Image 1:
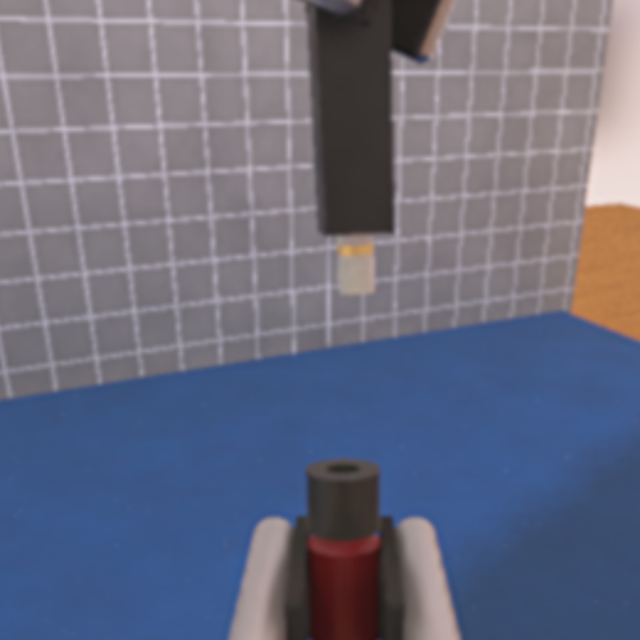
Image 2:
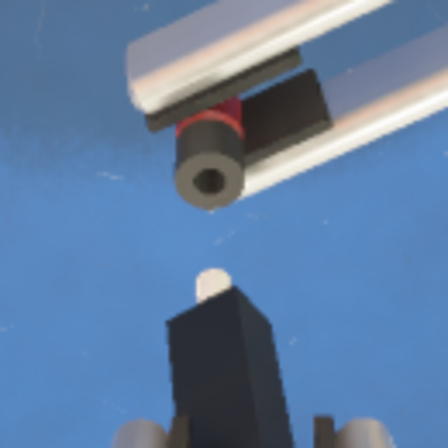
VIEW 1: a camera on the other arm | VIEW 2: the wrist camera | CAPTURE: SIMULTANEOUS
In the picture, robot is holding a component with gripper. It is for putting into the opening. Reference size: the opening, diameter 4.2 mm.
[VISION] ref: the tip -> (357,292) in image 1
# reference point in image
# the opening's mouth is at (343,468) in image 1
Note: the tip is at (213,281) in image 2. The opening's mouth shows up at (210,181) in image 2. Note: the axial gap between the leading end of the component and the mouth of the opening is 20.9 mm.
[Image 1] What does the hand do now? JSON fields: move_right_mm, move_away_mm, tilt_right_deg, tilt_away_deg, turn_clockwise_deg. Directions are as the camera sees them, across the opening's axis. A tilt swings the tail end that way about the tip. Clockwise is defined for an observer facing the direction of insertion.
{"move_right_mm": -1.8, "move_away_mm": 0.9, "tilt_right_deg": 2, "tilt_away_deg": 4, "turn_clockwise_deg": 0}
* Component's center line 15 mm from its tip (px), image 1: (351,149)
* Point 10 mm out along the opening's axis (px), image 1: (342,386)
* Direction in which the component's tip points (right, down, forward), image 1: [0.04, 0.94, 0.33]
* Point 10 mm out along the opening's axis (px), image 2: (211,232)
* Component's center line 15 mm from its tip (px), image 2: (227,380)
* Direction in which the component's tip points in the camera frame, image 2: [-0.14, -0.67, 0.73]
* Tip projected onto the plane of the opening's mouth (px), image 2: (210,169)
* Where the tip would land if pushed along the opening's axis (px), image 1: (358,470)
